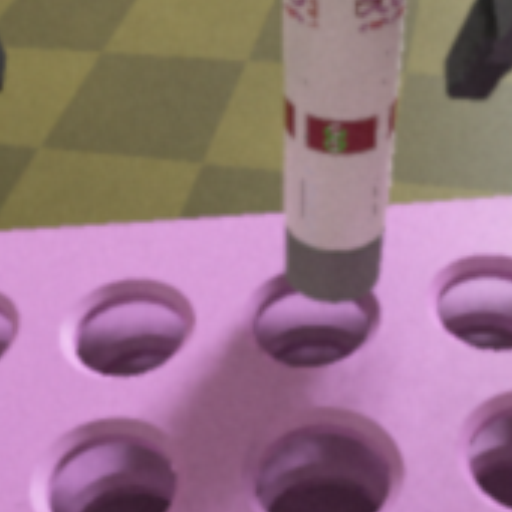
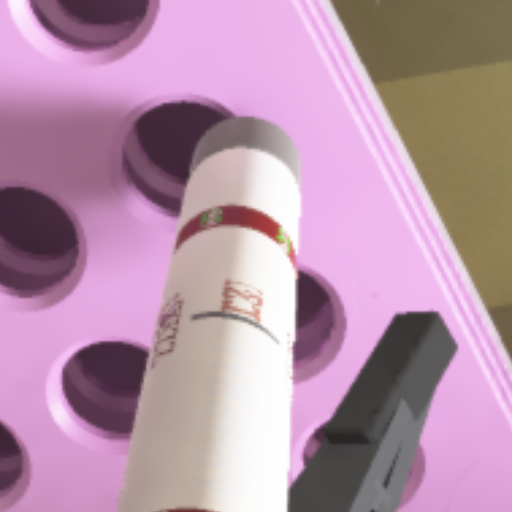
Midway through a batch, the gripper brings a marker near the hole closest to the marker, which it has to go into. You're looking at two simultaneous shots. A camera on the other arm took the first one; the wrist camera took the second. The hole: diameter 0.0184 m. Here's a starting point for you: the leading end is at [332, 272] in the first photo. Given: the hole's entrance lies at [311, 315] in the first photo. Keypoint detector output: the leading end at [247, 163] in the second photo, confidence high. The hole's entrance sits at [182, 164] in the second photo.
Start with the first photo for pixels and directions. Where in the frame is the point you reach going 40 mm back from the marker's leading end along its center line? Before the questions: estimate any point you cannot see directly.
[342, 59]
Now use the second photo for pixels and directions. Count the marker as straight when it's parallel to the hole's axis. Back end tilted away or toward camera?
away
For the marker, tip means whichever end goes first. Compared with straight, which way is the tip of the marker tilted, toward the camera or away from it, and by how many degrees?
Toward the camera, 4°
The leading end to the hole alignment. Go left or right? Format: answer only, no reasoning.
left
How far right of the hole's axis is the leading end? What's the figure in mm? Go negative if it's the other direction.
9
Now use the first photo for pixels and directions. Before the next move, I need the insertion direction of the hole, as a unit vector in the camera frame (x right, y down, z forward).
[0.07, 0.79, 0.61]
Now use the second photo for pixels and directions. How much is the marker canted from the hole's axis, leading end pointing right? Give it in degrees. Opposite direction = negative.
-1
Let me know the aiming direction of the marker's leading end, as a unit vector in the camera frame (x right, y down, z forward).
[0.00, -0.50, 0.86]
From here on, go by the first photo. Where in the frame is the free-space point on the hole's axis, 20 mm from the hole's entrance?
[304, 216]
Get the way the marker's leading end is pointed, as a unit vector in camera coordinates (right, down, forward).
[0.01, 0.78, 0.63]
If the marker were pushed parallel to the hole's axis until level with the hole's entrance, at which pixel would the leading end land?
[332, 275]
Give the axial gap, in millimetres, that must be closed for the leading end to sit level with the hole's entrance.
1 mm
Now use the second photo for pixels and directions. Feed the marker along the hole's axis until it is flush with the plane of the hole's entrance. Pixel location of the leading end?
[247, 162]
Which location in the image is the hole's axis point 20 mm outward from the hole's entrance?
[166, 217]
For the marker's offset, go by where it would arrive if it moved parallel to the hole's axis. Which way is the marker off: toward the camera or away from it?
Toward the camera, 3 mm.
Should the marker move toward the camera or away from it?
away
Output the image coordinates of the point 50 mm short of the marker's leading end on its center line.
[222, 348]
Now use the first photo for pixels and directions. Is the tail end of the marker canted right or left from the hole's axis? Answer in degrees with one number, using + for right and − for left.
4
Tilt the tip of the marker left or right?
Right
